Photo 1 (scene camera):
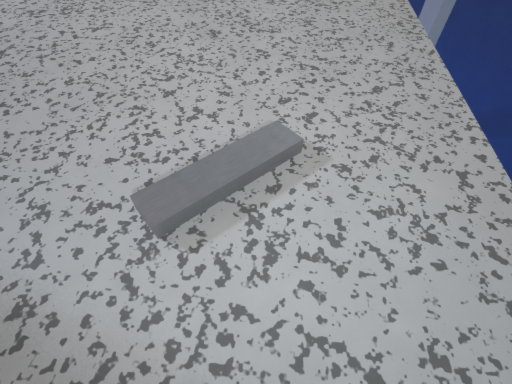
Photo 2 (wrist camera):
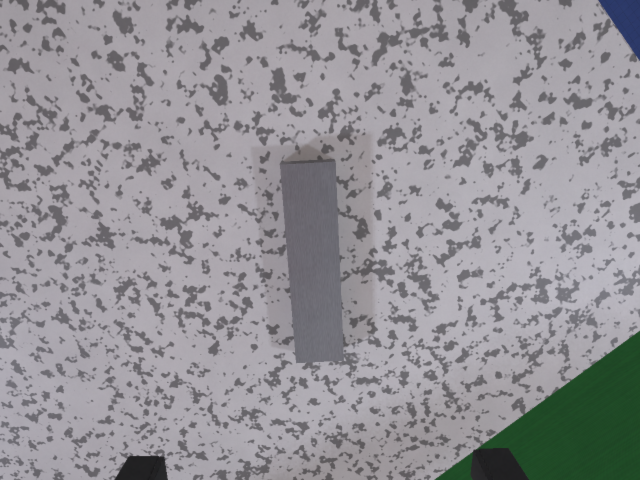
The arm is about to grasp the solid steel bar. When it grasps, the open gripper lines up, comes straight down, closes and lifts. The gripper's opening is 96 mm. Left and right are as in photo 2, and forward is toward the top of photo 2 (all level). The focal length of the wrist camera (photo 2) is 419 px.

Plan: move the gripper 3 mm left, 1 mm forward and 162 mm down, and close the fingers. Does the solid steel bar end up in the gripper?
Yes
